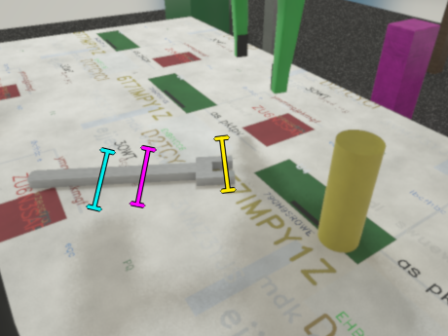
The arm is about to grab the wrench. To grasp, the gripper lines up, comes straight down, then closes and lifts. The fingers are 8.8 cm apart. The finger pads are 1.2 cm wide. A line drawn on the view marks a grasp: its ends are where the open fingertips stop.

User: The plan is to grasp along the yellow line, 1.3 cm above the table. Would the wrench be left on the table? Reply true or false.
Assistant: true
